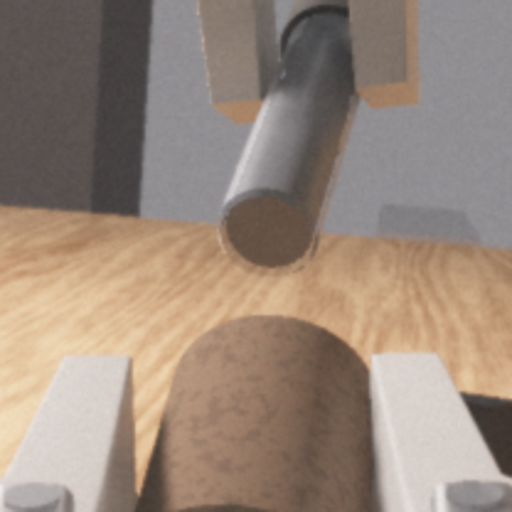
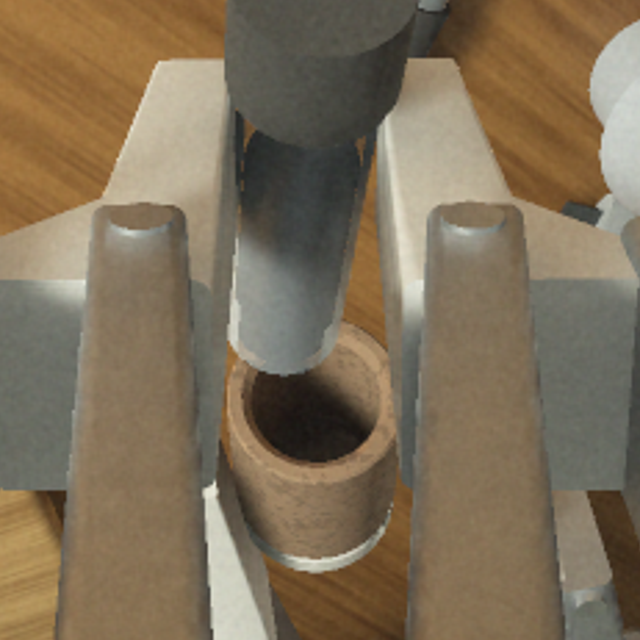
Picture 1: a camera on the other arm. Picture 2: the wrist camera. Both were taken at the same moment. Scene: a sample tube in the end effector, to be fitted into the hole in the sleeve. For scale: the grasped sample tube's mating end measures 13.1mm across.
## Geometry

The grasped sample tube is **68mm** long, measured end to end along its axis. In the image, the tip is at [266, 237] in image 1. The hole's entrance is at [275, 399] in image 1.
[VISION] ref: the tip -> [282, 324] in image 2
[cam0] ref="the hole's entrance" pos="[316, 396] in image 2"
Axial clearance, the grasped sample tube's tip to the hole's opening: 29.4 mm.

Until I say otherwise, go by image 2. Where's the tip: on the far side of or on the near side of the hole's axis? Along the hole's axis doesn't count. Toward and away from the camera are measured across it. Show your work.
Image 2: tip at [282, 324], hole at [316, 396]
Image 1: tip at [266, 237], hole at [275, 399]
Let g be the gap along the axis, d the offset away from image 2's camera, and s the offset to the right in image 2
s ≈ -4.1 mm
In image 2 it looks 7.9 mm out along the axis: 0.38 g + 0.92 d + 0.02 s = 7.9
In image 1 it looks 19.6 mm out along the axis: 0.61 g - 0.75 d + 0.26 s = 19.6
Solving: g = 29.5 mm, d = -3.5 mm
So: near side
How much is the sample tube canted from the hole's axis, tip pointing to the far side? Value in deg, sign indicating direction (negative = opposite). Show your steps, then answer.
If it were straight, the sample tube would be seen about 25° from end-on
It's seen about 25° from end-on
Its tail end leans 25 - 25 = 0°
So: 0
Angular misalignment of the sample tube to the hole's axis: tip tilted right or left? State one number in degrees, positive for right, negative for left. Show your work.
Tip at [282, 324]
50 mm back along its center line: [310, 90]
If it were straight, that would be at [276, 88]
The difference has a component of 34.3 px right
At about 11.21 px/mm, that's 34.3 / 11.21 = 3.1 mm
Its tail end leans asin(3.1 / 50) = 4° that way, so its tip points left
So: -4
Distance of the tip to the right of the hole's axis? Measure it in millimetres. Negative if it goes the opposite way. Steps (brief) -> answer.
Tip at [282, 324], hole at [316, 396]
Gap along the axis ≈ 29.4 mm
Pushed straight in, it lands at [284, 421]
Its miss has a component of 31.7 px left
Scale that way ≈ 7.81 px/mm
Offset = 31.7 / 7.81 = 4.1 mm
So: -4.1
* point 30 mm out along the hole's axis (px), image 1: [303, 255]
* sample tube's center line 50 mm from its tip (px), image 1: [326, 62]
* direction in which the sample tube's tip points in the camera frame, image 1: [-0.19, 0.59, -0.79]
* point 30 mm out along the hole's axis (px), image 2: [317, 294]
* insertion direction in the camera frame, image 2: [0.02, 0.54, 0.84]
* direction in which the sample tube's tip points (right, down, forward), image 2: [-0.04, 0.54, 0.84]
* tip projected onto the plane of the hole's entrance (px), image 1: [233, 376]
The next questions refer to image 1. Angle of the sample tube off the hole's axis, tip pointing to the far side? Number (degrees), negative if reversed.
1
